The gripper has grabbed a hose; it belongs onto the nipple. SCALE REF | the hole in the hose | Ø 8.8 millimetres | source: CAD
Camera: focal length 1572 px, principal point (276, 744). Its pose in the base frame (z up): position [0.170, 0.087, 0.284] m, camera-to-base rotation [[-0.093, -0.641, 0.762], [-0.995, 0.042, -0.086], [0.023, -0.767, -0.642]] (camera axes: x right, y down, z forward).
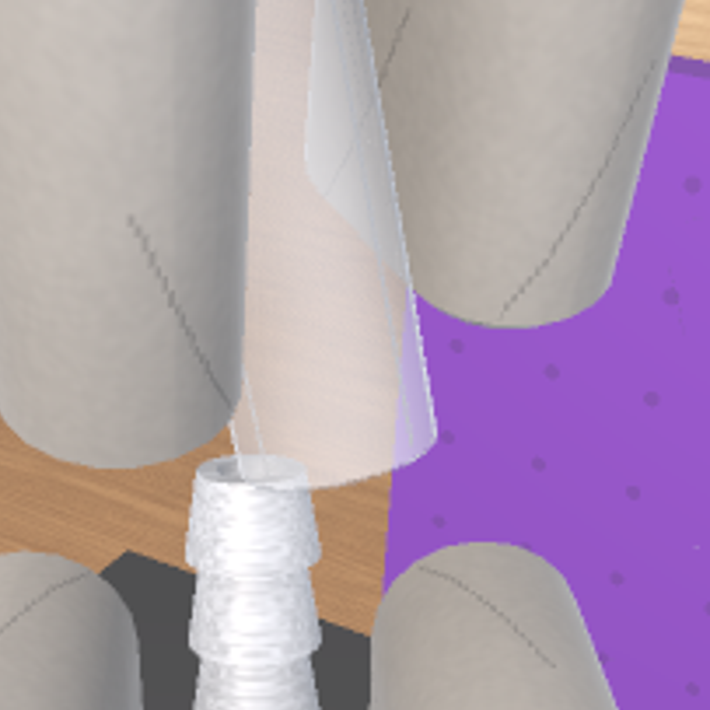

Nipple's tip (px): (250, 468)
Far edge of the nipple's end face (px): (252, 454)
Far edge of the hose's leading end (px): (335, 428)
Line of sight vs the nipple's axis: 74 degrees
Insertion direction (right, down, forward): [0.02, 0.90, 0.44]
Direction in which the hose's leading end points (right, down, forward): [0.21, 0.87, 0.45]
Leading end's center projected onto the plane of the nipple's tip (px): (338, 477)
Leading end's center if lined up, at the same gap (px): (250, 448)
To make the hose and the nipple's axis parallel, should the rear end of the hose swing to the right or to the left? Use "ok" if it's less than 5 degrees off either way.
Right
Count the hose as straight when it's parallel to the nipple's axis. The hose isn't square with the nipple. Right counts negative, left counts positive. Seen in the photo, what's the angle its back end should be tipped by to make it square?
-11°
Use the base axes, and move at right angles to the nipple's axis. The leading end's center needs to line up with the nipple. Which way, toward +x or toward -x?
+x
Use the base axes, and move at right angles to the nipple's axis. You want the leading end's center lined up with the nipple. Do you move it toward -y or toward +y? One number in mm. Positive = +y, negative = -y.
5.0
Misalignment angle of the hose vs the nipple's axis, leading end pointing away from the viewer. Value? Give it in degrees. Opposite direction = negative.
1
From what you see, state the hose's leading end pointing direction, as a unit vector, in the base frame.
[-0.23, -0.21, -0.95]
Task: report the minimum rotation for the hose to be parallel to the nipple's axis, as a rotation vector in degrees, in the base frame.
[11, 0, -3]
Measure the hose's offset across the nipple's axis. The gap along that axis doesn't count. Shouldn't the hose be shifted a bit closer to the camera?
No
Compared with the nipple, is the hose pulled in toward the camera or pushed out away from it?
Pulled in
